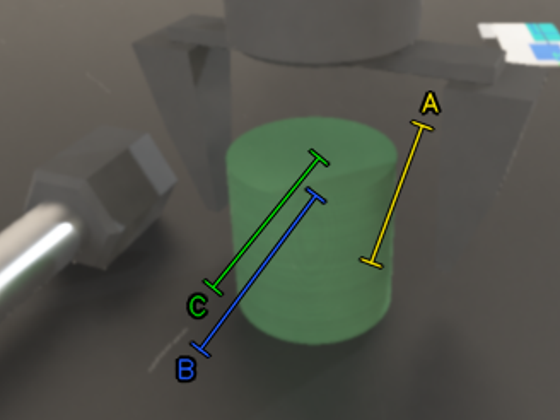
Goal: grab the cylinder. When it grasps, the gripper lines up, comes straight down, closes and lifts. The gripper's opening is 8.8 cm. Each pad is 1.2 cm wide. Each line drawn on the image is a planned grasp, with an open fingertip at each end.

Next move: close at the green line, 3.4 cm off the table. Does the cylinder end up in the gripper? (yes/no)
yes
